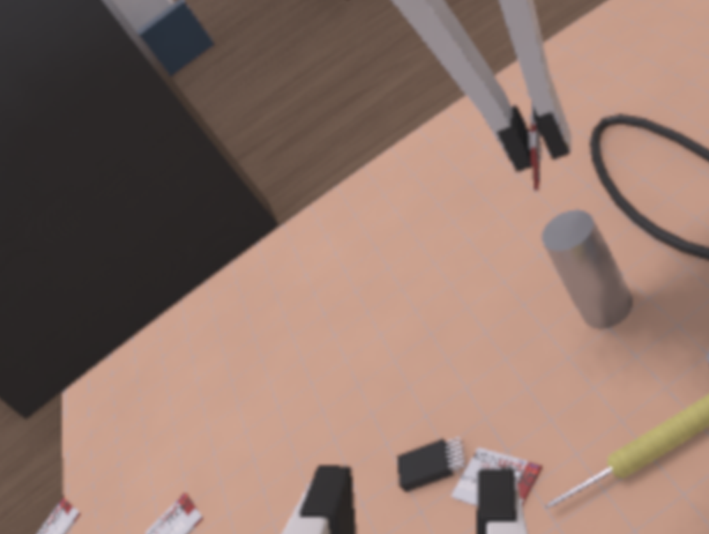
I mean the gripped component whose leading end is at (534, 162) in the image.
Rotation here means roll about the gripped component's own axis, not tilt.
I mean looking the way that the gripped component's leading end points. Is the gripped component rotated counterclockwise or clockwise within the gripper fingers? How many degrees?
Counterclockwise, 19.0°
